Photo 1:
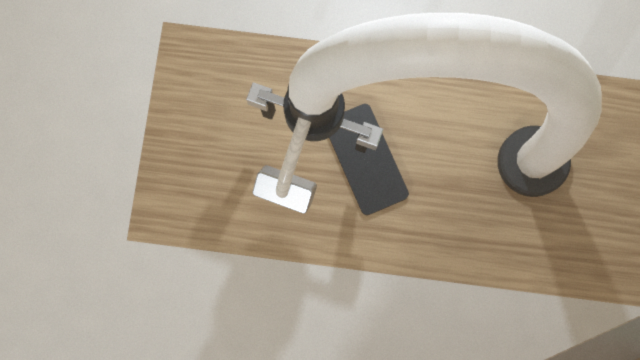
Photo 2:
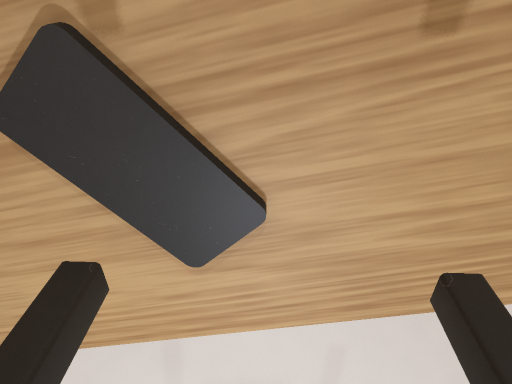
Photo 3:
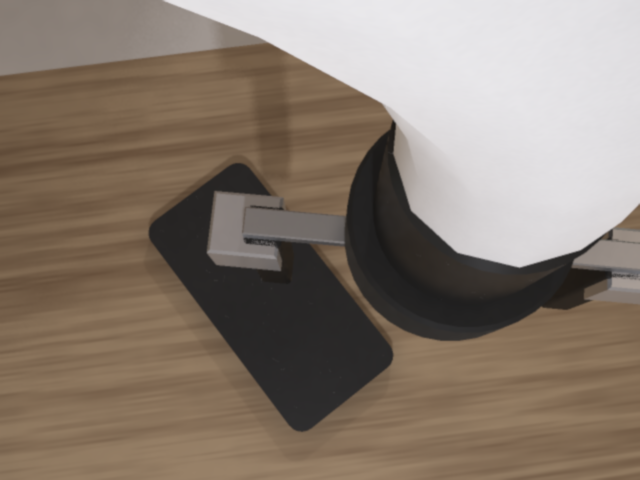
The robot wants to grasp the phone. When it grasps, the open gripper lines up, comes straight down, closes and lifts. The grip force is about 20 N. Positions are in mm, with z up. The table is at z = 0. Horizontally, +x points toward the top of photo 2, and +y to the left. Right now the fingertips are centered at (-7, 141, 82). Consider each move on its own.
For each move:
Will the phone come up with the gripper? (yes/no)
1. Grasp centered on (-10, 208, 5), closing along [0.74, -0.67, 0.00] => yes
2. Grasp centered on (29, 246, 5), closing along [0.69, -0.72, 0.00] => yes
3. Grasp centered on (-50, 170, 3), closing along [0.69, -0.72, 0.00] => yes
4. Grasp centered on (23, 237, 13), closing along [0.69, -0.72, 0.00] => no
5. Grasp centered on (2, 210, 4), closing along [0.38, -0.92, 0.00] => yes
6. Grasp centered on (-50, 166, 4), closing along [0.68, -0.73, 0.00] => yes
